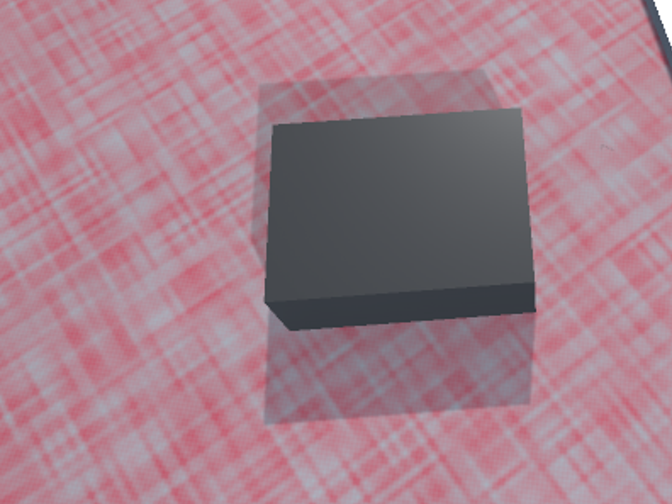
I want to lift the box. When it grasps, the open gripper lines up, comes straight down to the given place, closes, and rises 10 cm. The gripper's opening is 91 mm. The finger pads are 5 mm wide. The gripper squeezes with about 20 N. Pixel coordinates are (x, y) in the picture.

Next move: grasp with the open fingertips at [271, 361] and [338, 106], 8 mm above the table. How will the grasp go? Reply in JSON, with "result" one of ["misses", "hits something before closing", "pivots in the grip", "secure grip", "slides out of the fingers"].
{"result": "secure grip"}
